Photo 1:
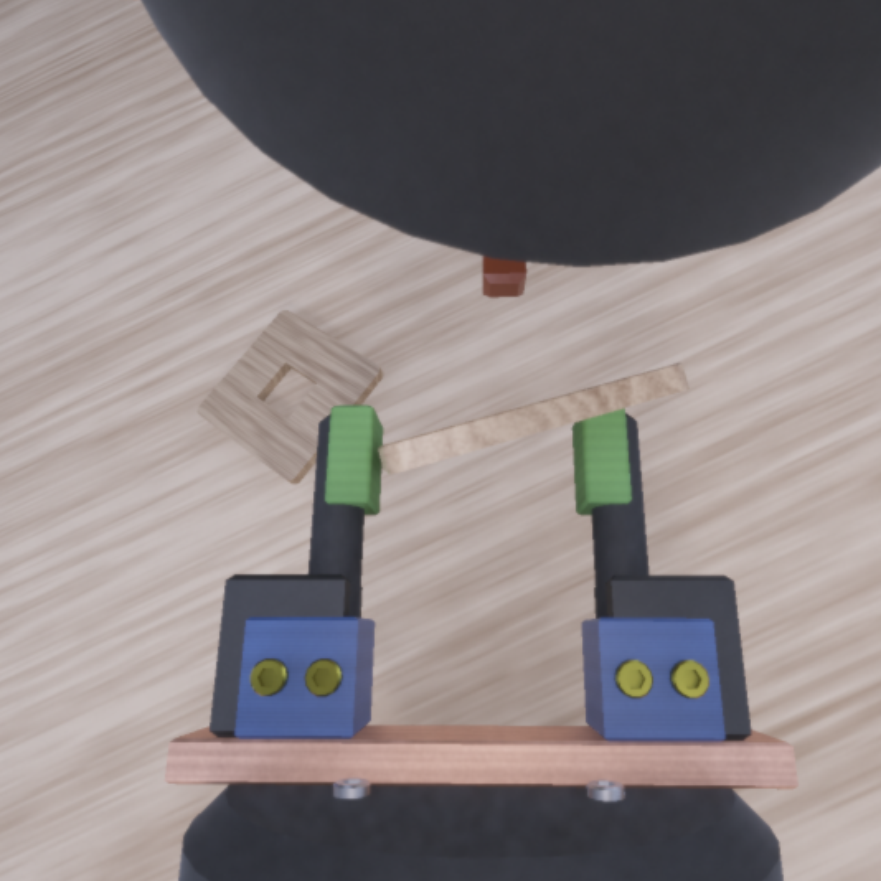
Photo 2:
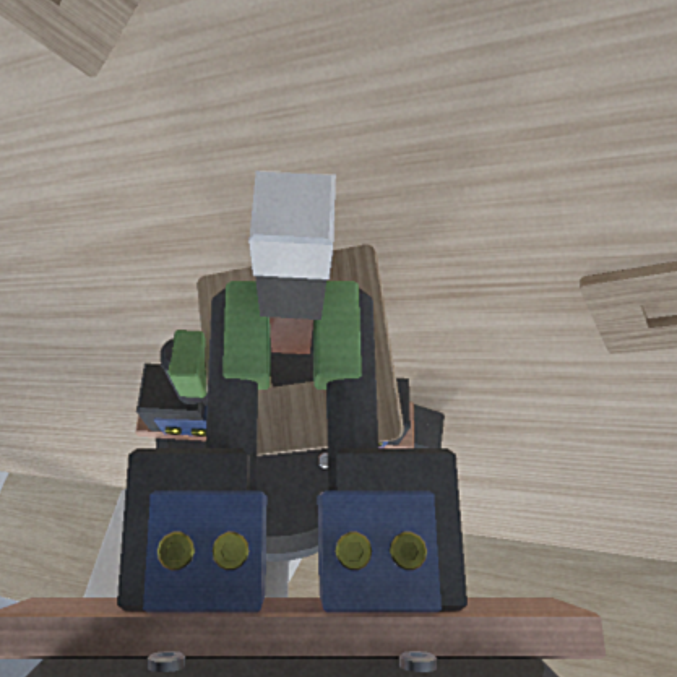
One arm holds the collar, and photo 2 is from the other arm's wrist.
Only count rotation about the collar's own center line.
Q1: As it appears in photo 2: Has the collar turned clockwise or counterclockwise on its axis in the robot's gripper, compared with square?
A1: Counterclockwise

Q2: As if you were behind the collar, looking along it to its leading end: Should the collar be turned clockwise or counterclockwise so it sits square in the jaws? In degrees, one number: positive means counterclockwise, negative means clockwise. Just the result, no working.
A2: +11

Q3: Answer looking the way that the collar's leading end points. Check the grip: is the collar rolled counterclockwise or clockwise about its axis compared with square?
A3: Clockwise

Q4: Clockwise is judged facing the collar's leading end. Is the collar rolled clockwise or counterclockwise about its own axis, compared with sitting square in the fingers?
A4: Counterclockwise
